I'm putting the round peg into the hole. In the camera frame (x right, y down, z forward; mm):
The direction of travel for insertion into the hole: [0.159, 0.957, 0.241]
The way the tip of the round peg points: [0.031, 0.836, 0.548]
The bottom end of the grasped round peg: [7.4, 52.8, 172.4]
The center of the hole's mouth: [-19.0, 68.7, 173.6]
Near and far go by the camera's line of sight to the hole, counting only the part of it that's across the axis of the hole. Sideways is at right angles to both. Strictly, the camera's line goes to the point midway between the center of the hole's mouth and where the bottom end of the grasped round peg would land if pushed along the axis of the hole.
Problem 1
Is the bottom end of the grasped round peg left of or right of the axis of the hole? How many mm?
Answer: right, 29 mm

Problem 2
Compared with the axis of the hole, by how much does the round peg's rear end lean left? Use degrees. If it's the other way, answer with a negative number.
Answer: -4

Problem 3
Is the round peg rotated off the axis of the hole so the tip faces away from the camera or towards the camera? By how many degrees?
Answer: away, 20 degrees
